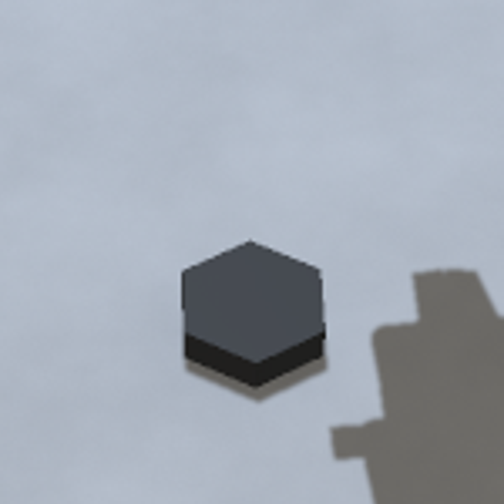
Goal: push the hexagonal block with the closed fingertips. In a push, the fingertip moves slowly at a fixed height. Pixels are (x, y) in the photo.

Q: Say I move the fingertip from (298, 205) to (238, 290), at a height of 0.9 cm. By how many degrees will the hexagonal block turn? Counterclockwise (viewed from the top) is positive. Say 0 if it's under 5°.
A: 33
